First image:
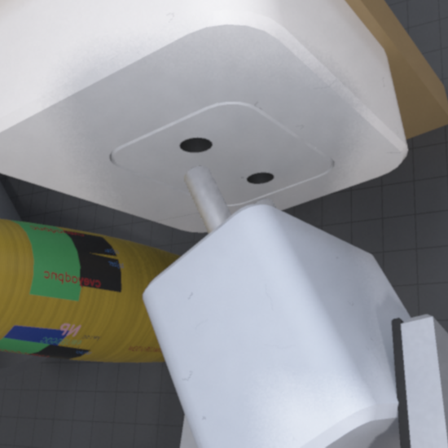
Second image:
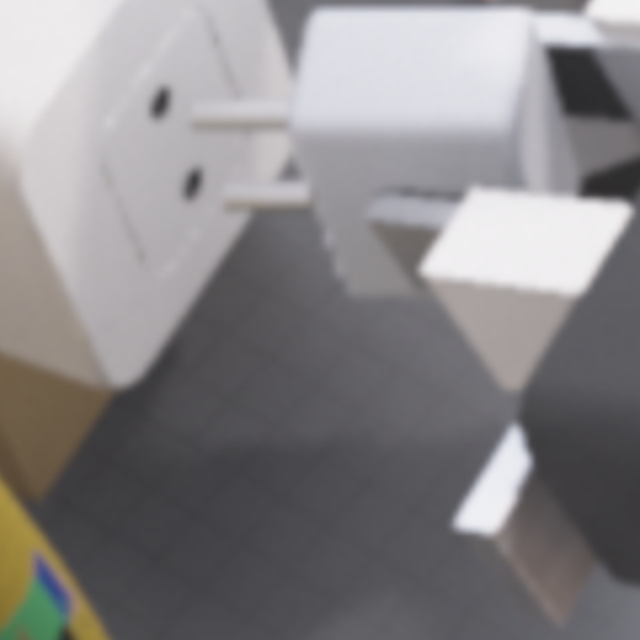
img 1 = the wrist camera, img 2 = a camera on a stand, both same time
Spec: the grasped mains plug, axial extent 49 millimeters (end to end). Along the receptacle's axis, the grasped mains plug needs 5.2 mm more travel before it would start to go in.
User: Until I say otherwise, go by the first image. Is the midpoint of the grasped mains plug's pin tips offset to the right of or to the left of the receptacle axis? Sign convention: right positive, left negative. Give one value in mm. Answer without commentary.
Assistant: -0.4

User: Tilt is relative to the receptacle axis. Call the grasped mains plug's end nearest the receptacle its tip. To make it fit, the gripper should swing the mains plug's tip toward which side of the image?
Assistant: Right

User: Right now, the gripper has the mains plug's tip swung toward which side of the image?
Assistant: Left

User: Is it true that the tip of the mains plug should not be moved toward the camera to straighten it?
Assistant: No

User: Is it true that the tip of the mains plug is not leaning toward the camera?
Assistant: Yes
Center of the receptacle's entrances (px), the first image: (230, 163)
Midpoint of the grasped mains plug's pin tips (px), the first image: (231, 189)
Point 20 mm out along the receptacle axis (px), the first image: (242, 270)
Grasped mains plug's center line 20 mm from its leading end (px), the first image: (277, 282)
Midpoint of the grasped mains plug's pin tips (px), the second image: (206, 155)
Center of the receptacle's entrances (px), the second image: (177, 144)
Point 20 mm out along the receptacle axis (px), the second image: (298, 185)
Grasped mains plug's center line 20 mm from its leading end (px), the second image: (345, 155)
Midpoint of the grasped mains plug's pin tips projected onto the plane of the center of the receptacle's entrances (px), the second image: (175, 144)
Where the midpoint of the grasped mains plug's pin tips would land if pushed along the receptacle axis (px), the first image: (228, 163)

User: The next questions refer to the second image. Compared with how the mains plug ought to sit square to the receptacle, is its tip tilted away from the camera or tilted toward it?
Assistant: Toward it
